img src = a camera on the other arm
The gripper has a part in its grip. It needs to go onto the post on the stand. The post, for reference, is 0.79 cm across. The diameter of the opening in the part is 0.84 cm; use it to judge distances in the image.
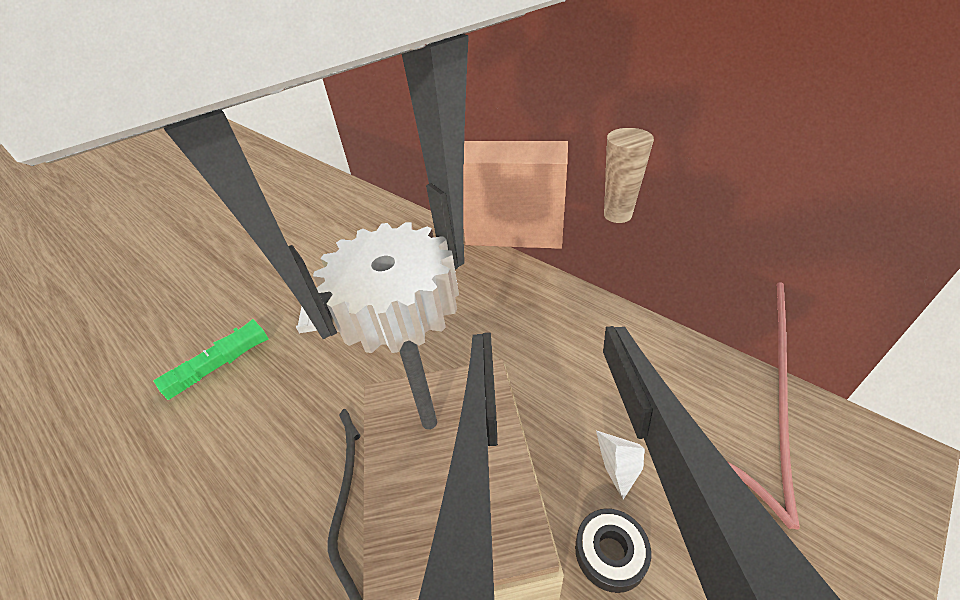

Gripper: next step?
It's lined up and straight, so slide it straight on.
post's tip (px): (407, 344)
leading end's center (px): (395, 302)
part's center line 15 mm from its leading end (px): (386, 273)
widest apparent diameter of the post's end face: 19 px
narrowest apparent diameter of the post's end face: 14 px
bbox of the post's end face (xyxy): [397, 337, 416, 351]
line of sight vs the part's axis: 47°
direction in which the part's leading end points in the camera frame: [0.09, 0.70, 0.70]
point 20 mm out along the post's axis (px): (397, 310)
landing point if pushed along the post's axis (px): (407, 344)
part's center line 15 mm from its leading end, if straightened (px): (386, 273)
